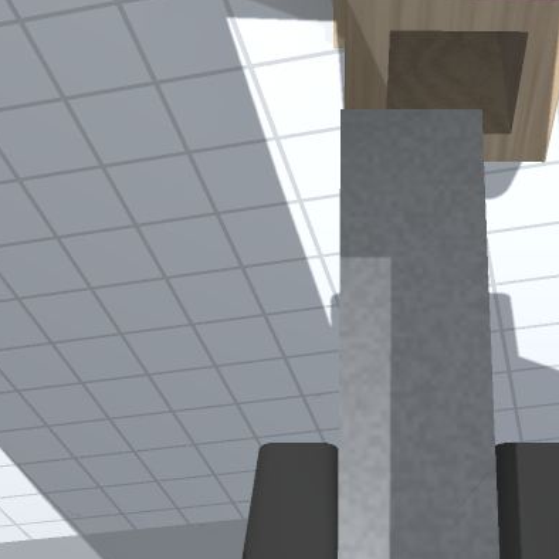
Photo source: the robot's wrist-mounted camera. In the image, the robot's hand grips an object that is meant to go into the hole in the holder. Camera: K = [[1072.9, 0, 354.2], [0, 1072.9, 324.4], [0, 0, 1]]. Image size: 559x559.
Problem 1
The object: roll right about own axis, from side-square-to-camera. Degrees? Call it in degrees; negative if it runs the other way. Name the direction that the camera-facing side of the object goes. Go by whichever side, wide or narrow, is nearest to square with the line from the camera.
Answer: 3
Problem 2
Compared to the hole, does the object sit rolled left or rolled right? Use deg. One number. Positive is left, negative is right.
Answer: 1
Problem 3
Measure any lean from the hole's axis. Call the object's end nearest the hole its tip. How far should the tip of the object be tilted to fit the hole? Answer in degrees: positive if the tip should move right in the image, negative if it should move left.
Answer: -2°
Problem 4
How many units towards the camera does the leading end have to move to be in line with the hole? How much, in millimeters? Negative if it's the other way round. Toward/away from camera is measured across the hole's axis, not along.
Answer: 0.3
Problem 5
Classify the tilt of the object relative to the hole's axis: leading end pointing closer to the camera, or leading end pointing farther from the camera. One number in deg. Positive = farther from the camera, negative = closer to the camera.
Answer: -19
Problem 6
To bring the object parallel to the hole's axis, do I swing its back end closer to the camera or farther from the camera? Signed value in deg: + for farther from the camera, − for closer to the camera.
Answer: -19
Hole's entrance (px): (453, 84)
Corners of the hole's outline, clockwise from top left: (389, 30), (528, 31), (510, 134), (385, 133)
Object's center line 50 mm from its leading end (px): (413, 503)
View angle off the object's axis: 63°
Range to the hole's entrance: 15.9 cm
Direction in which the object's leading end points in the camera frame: [0.00, -0.95, 0.31]
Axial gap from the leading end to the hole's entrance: 10.8 mm
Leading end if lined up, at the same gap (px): (457, 137)
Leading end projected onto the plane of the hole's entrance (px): (405, 90)
